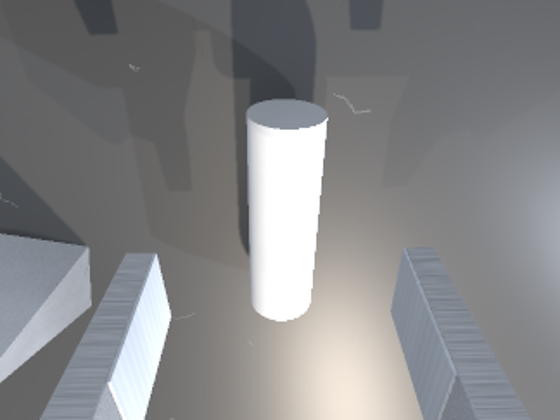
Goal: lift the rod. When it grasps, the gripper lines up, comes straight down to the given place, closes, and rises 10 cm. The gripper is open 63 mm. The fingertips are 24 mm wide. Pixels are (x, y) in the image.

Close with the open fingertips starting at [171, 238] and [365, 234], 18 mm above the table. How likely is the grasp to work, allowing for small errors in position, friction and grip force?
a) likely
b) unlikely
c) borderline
c
